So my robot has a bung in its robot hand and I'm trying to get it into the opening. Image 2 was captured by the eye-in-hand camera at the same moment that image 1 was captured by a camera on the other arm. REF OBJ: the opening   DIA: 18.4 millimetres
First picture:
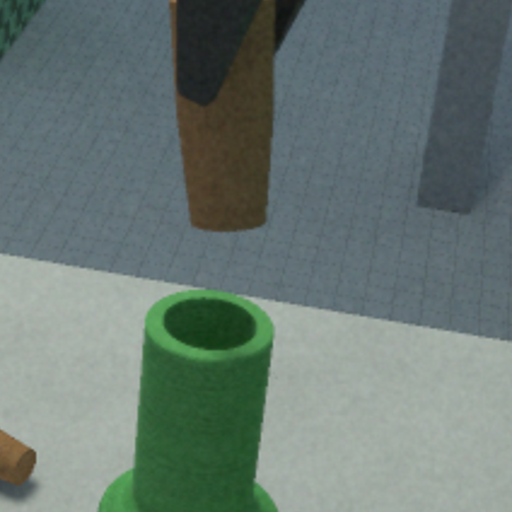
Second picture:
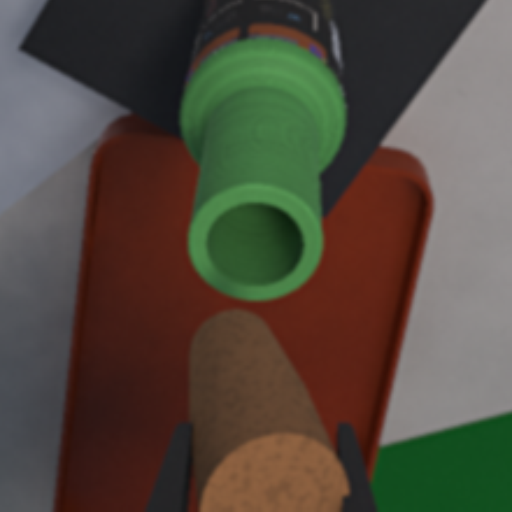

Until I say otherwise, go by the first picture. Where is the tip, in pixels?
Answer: (228, 222)

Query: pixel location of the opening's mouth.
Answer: (209, 323)

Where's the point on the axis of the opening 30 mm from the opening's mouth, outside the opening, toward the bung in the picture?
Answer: (223, 187)

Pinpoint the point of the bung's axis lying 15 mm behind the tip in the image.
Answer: (226, 141)

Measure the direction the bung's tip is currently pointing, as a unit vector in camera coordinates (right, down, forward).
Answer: [0.05, 0.97, 0.25]

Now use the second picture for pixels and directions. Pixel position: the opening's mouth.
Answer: (255, 245)

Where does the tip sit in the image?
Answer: (232, 350)

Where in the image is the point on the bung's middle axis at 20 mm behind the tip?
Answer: (250, 416)

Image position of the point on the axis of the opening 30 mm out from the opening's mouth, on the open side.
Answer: (248, 357)

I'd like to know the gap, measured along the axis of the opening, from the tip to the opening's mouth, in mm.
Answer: 25 mm

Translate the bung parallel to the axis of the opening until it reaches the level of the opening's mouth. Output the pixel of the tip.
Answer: (240, 258)

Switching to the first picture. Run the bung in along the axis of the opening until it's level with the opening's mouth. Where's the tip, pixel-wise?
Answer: (216, 335)

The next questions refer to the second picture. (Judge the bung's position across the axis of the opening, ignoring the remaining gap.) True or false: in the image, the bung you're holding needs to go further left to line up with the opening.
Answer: False

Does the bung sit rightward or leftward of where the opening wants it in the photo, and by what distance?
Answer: Leftward, 3 mm

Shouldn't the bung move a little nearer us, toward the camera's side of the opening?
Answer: Yes

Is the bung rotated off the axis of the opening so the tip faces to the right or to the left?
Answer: Left

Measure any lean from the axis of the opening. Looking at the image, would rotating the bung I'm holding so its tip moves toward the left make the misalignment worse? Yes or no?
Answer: Yes

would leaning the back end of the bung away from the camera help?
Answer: yes

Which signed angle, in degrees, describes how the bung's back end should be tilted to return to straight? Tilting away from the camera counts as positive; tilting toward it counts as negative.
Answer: +15°

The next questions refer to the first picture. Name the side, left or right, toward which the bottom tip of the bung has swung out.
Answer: right

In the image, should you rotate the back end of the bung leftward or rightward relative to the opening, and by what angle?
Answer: Rightward, 7°
